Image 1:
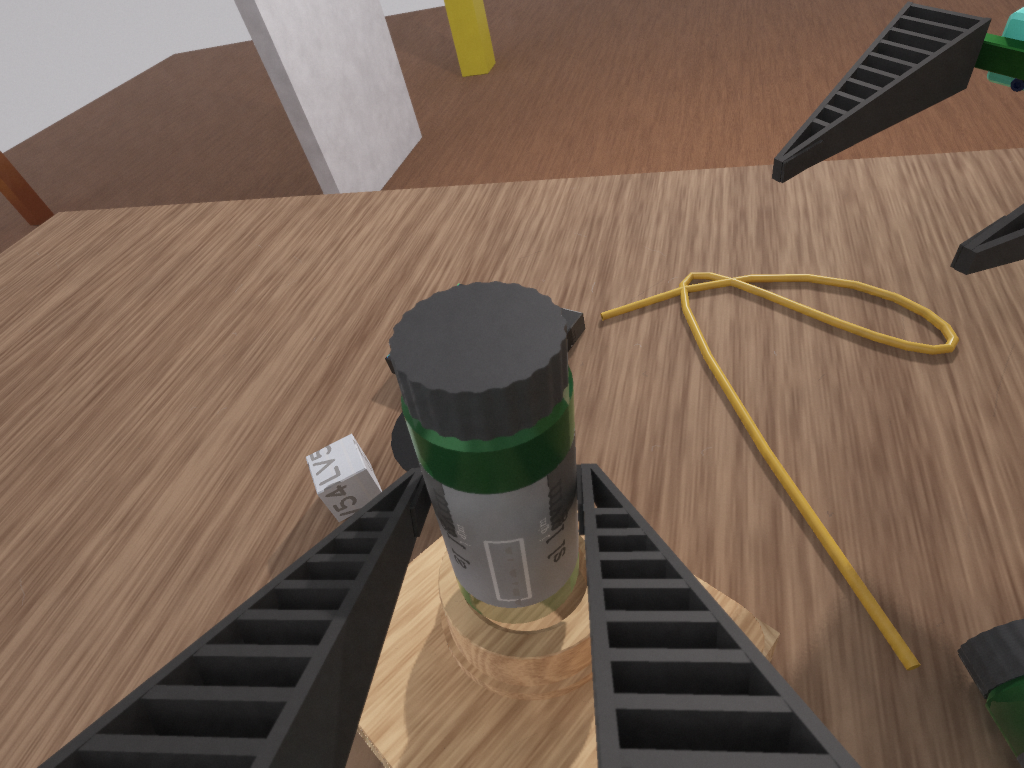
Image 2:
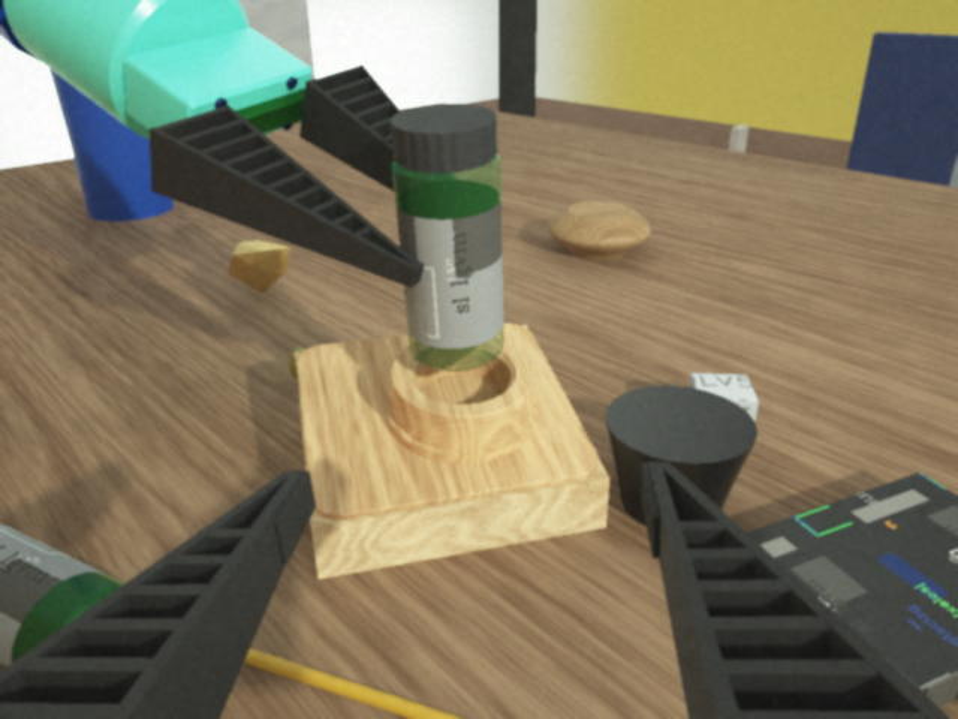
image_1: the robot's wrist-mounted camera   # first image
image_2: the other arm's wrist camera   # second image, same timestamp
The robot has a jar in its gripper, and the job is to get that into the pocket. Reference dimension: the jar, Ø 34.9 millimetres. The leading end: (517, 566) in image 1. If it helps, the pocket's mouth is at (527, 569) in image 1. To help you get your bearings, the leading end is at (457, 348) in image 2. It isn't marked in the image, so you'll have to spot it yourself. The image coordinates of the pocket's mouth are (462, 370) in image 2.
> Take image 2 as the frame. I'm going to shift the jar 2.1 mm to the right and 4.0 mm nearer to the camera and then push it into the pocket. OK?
Not yet. Swing the jar's rear end 3° to the right and 2° nearer to the camera, pivoting on its leading end. Then make that move, and guide it straight in.
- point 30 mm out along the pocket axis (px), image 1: (518, 504)
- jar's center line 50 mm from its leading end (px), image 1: (498, 453)
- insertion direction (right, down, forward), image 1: [0.10, 0.77, 0.63]
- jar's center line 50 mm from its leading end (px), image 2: (449, 223)
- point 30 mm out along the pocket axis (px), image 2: (463, 301)
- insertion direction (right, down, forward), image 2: [-0.02, 0.81, 0.58]
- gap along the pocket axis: 7.4 mm
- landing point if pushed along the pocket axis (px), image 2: (457, 364)
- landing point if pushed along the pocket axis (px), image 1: (519, 581)
